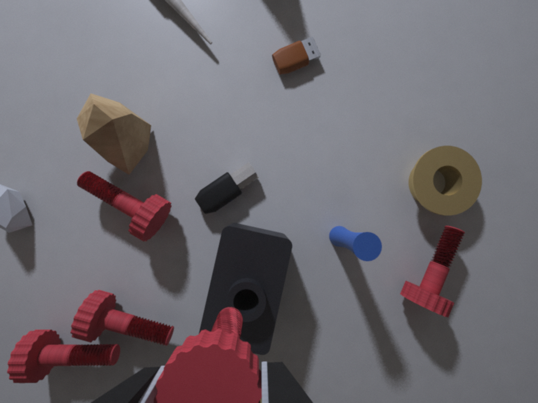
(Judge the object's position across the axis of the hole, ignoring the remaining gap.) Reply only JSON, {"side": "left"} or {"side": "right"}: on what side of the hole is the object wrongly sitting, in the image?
{"side": "left"}
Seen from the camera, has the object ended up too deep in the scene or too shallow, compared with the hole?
Too deep
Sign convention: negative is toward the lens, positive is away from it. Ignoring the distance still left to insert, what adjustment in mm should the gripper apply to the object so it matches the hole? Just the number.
-2
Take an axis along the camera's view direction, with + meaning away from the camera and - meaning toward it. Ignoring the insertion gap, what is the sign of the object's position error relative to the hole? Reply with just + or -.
+
